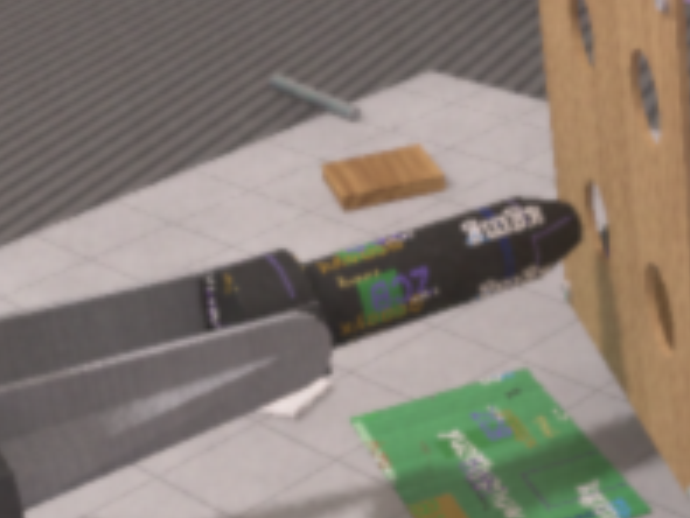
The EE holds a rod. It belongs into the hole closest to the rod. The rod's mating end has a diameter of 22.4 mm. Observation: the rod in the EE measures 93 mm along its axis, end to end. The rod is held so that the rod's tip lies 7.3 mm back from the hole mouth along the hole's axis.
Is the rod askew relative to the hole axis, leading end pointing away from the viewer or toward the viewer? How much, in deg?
Away, 14°

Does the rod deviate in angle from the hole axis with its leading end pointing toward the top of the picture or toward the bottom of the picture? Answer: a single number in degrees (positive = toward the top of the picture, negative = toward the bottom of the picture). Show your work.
Leading end at (571, 223)
50 mm back along its center line: (397, 280)
If it were straight, that would be at (381, 259)
The difference has a component of 23.6 px toward the bottom of the picture
At about 3.99 px/mm, that's 23.6 / 3.99 = 5.9 mm
Its back end leans asin(5.9 / 50) = 7° that way, so its leading end points toward the top of the picture
Answer: +7
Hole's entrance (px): (597, 221)
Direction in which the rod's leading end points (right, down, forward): [0.84, -0.25, 0.48]
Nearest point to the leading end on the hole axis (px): (570, 227)
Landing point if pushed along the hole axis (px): (598, 218)
